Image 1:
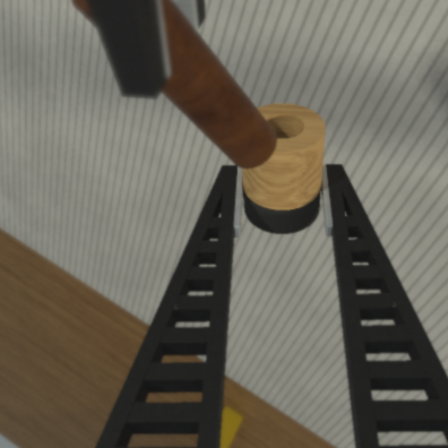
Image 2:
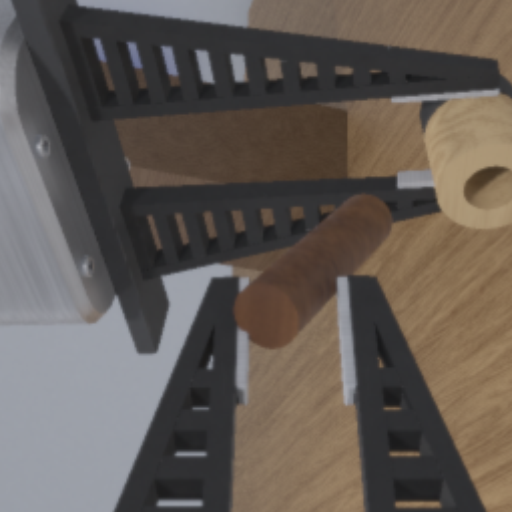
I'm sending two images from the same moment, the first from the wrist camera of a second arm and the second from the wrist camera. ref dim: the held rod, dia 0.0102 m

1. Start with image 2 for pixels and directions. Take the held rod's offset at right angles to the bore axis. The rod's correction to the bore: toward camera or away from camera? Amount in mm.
Away from camera, 9 mm.

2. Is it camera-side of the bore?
Yes.

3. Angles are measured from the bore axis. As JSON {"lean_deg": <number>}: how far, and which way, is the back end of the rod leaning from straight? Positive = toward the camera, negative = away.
{"lean_deg": 26}

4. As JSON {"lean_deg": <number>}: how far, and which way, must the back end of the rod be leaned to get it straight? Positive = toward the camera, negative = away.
{"lean_deg": -26}

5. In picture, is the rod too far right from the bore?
No

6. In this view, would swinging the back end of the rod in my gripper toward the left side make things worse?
Yes

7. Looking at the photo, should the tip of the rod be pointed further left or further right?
It should be pointed further left.
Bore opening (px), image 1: (282, 125)
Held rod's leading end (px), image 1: (252, 145)
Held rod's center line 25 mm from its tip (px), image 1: (186, 70)
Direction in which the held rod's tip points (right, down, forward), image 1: [0.38, 0.49, 0.78]
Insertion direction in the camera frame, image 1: [0.00, 0.82, 0.58]
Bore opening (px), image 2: (491, 188)
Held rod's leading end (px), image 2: (365, 220)
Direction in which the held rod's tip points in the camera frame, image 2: [0.44, -0.30, 0.85]
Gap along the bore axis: 1.3 cm
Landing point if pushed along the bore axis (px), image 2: (360, 177)
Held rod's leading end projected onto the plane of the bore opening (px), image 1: (254, 194)

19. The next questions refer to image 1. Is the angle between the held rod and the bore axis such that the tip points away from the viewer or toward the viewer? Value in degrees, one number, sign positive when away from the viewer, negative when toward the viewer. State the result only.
23

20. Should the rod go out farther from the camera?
Yes
